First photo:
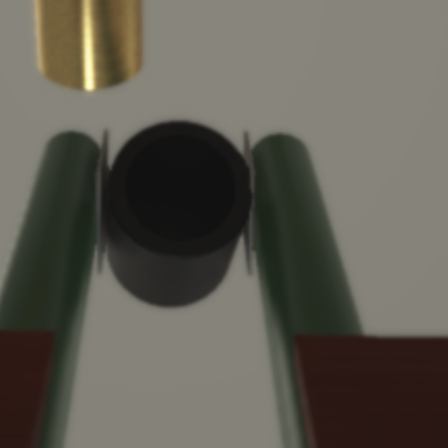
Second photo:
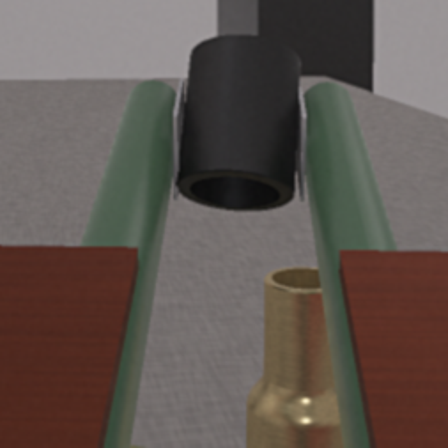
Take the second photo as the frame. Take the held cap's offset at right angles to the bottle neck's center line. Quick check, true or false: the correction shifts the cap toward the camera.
False

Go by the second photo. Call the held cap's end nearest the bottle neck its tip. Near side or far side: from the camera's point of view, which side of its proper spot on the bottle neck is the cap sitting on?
Near side

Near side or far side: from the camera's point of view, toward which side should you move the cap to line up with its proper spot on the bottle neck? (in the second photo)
Far side

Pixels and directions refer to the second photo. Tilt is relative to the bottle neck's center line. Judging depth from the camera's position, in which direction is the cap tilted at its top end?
Away from the camera's position

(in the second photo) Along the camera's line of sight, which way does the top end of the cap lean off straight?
Away from the camera

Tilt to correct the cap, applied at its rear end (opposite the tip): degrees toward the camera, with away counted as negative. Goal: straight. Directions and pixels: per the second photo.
32°

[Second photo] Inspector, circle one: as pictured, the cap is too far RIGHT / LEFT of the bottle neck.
Left

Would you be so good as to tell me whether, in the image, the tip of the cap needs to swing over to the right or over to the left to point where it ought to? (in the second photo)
It needs to swing 3° over to the right.

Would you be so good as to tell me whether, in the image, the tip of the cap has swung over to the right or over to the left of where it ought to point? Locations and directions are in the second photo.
It has swung 3° over to the left.

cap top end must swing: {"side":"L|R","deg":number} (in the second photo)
{"side":"L","deg":3}
